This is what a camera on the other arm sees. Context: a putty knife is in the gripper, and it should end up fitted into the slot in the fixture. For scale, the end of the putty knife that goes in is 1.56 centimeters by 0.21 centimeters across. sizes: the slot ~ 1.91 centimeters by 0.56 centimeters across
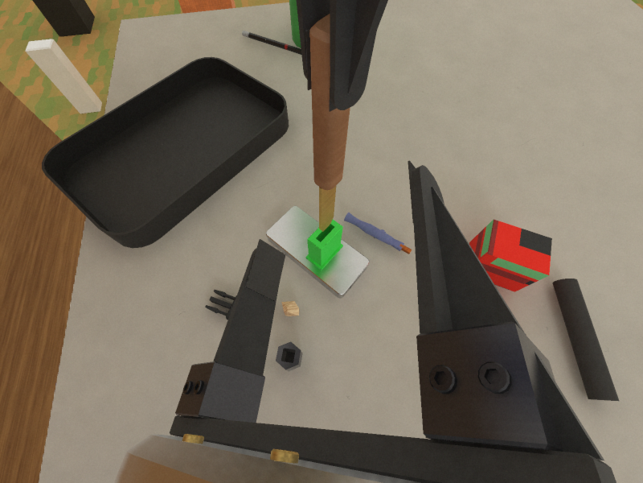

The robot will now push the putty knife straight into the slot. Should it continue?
Yes. It's lined up and straight, so guide it straight in.
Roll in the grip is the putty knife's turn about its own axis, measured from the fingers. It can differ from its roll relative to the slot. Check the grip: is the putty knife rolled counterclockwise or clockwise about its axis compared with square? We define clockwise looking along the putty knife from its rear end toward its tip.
counterclockwise
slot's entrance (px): (325, 232)
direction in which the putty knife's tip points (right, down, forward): [0.00, 0.44, 0.90]
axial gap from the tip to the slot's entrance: 9.6 mm
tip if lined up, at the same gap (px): (325, 227)
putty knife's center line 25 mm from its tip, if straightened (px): (326, 211)
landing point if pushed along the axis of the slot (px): (326, 232)
